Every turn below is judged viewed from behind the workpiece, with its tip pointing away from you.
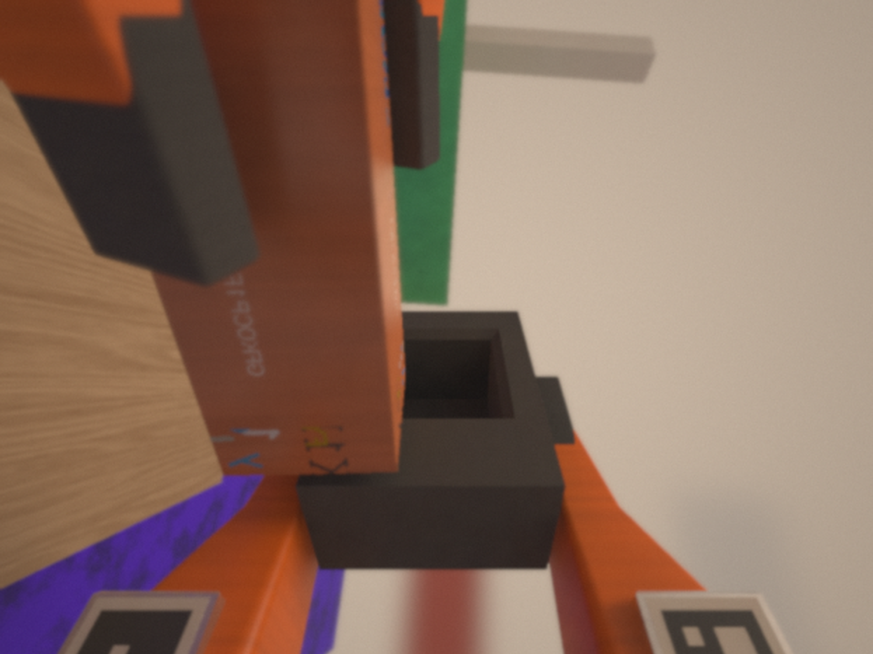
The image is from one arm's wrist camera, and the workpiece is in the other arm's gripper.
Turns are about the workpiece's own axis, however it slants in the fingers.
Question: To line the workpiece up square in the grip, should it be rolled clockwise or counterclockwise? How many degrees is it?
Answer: 27 deg clockwise

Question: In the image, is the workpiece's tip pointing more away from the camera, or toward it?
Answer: Away

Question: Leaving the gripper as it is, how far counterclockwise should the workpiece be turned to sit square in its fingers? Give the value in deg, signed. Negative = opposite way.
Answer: -27
